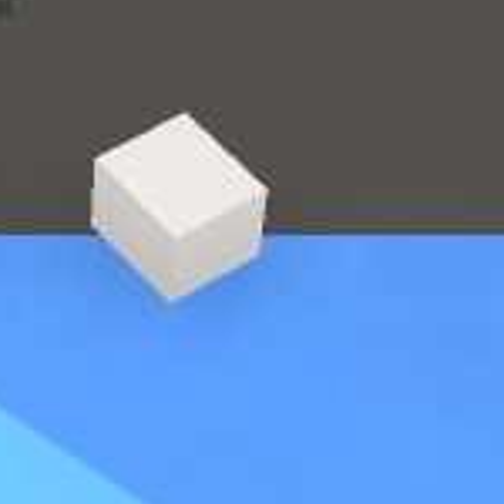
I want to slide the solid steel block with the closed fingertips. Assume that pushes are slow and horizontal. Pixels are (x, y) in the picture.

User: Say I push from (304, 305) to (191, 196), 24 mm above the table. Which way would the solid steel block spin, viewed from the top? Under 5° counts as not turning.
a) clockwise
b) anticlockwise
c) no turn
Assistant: c
